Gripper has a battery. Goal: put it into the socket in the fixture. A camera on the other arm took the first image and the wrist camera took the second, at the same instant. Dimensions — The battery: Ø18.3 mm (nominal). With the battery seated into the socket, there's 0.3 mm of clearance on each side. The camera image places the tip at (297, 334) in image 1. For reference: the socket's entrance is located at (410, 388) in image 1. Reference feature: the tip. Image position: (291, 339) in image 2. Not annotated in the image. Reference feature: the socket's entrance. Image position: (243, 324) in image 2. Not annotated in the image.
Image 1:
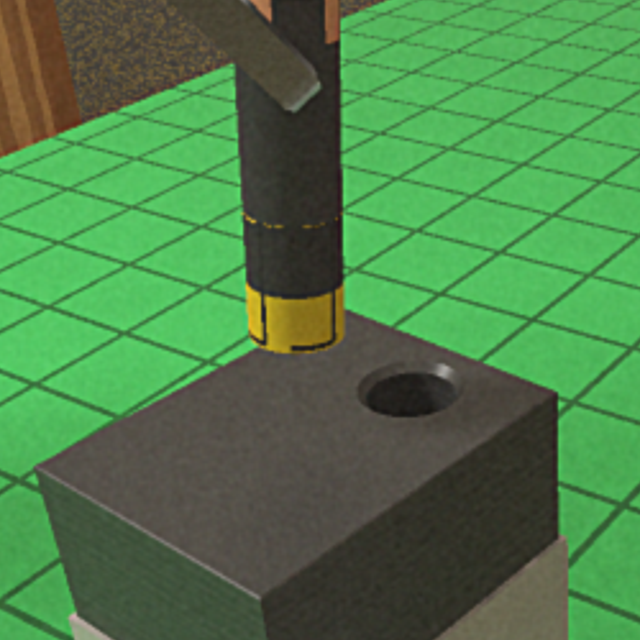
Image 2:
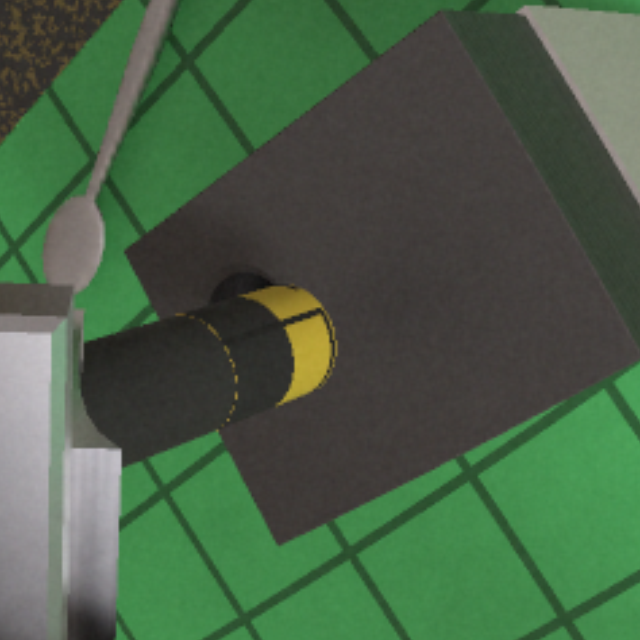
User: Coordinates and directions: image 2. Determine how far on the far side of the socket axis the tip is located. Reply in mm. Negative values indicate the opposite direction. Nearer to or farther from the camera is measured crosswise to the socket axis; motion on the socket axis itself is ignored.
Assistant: -21.7

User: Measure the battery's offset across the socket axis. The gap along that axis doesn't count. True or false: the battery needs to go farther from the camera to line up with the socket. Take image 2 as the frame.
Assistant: True

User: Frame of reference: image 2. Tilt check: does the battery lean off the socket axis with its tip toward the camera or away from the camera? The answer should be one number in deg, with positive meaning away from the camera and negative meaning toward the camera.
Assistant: -6
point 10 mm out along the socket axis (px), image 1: (407, 346)
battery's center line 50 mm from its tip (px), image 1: (287, 73)
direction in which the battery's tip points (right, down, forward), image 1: [-0.06, 0.86, 0.51]
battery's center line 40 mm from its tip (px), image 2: (118, 399)
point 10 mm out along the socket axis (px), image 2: (212, 334)
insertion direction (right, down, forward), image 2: [0.62, -0.12, 0.77]
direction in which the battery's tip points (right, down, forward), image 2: [0.69, -0.15, 0.70]
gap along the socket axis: 18.9 mm
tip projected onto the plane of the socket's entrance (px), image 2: (348, 318)
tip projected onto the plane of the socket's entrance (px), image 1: (308, 416)

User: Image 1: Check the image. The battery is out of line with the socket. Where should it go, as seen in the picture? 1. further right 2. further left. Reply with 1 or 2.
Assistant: 1

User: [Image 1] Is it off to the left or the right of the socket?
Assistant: left
